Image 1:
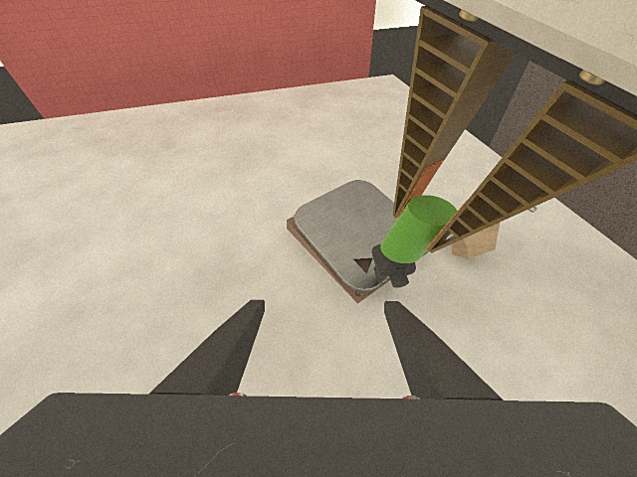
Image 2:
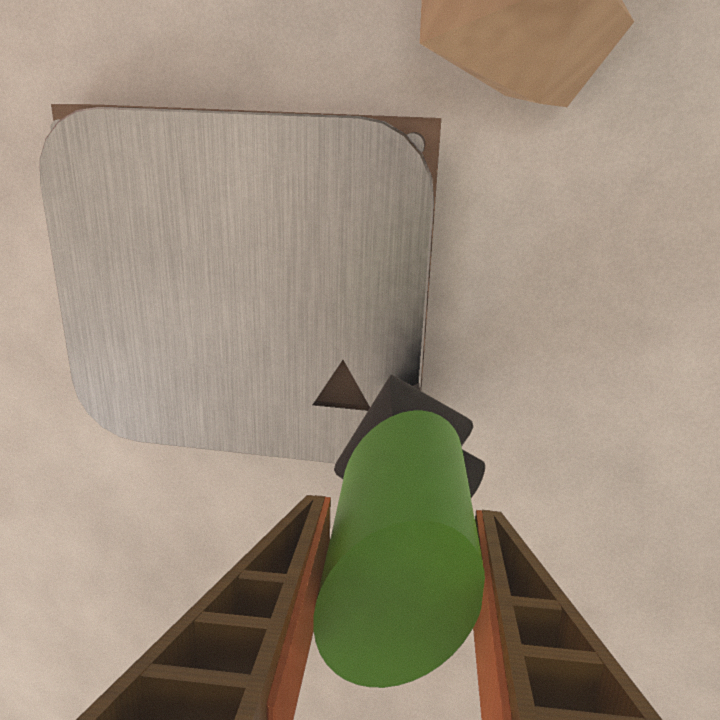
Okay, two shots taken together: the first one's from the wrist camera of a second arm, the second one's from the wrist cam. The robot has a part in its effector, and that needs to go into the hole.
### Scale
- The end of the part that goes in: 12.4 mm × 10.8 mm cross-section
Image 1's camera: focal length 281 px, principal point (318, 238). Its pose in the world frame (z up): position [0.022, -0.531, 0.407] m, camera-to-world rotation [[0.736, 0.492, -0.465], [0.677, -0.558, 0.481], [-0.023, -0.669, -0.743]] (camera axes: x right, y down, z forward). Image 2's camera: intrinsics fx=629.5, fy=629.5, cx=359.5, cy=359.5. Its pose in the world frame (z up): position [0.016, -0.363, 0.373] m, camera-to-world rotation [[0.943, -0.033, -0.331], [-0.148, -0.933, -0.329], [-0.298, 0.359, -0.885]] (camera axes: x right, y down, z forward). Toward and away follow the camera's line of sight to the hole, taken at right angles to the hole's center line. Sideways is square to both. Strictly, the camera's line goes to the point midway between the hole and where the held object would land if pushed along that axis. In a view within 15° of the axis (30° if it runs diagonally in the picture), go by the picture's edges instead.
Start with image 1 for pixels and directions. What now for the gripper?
Tilt the part's back end 6.4 degrees left and 3.3 degrees towards the camera, pivoting on its tip. Twist it 27.2 degrees counterclockwise, as seen from its back end. Move the part 14 mm left and 7 mm away from the camera. Then guide it straight in.
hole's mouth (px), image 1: (364, 263)
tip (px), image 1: (380, 276)
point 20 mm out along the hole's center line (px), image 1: (370, 248)
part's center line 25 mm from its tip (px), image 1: (395, 257)
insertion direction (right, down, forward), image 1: [-0.07, 0.58, 0.82]
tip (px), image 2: (403, 406)
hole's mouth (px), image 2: (342, 392)
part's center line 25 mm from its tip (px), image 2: (402, 452)
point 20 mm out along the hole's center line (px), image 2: (325, 431)
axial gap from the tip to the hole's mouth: 5 mm
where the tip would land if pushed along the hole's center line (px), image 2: (405, 397)
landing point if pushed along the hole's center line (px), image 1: (378, 279)
